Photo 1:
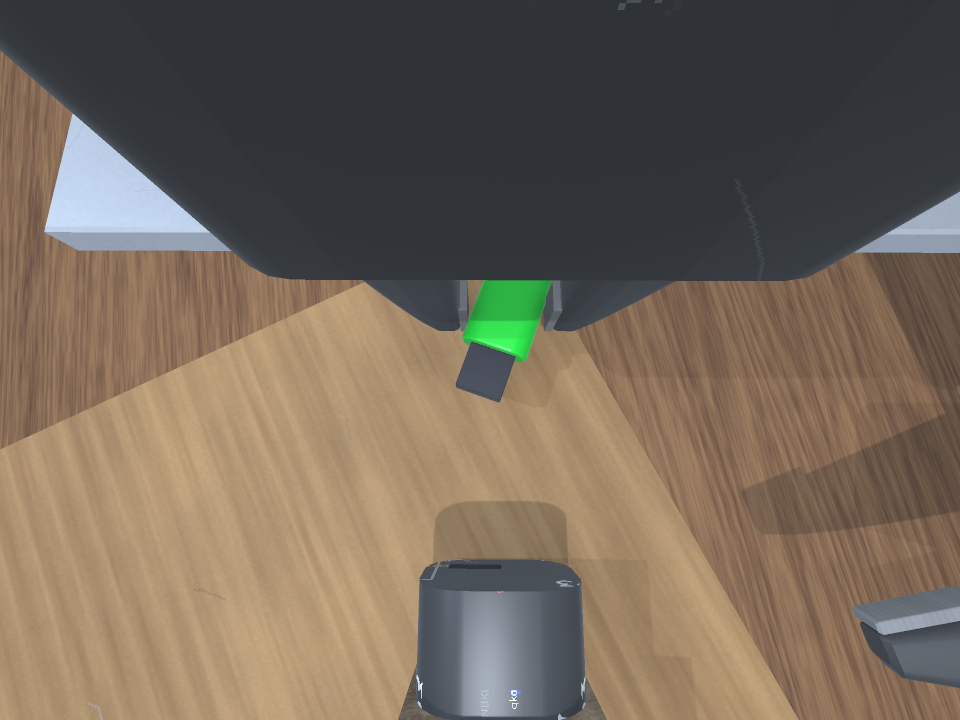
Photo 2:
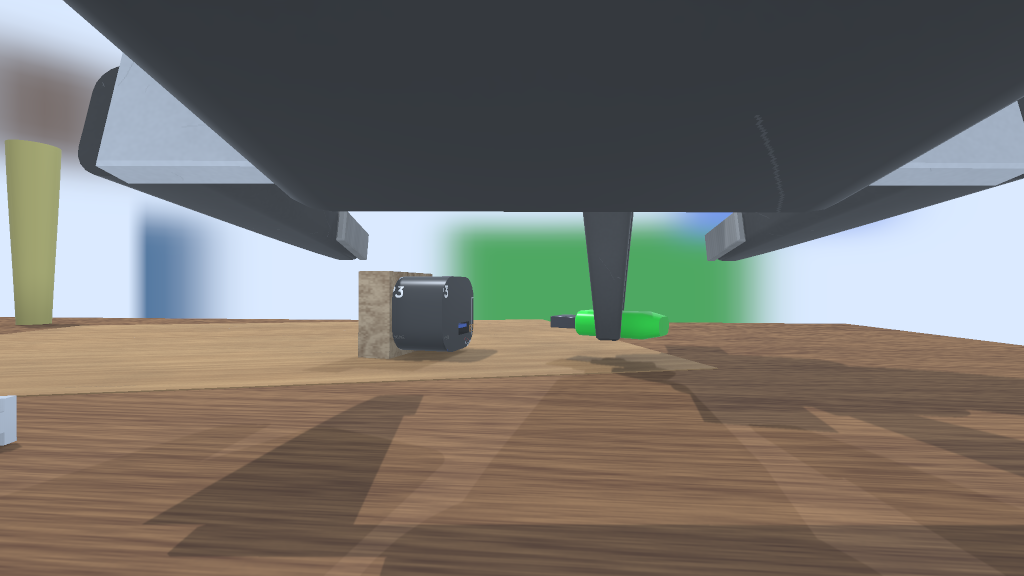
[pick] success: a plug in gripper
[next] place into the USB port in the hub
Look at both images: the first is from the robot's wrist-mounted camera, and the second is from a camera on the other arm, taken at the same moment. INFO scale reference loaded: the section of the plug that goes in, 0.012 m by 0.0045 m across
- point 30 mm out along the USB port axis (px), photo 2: [530, 329]
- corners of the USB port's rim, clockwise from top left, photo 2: [458, 323], [469, 321], [469, 332], [458, 335]
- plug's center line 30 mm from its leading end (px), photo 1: [515, 289]
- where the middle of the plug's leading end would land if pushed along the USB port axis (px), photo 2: [463, 318]
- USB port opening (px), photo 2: [464, 327]
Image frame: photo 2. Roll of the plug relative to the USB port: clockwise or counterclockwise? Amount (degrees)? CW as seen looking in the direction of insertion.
0°
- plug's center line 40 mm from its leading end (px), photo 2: [655, 325]
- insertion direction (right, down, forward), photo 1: [0.00, 0.97, -0.23]
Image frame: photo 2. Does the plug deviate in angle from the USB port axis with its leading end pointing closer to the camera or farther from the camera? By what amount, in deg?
farther, 19°
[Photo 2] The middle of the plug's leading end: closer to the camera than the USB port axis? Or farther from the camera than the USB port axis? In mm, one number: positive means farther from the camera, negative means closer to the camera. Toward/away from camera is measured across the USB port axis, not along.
-0.8
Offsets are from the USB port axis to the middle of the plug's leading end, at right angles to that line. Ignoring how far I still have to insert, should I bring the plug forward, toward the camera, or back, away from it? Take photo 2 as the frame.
I should bring it back.
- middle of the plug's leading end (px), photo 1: [477, 394]
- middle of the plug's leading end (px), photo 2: [557, 320]
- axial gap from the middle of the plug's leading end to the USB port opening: 41.3 mm
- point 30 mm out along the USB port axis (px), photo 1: [475, 440]
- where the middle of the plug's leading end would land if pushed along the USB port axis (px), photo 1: [476, 570]
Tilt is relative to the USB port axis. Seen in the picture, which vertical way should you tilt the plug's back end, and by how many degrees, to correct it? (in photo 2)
Up, 2°
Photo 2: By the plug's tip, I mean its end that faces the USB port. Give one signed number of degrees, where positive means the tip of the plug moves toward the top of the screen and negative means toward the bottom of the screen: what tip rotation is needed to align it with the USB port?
-2
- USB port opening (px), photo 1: [475, 566]
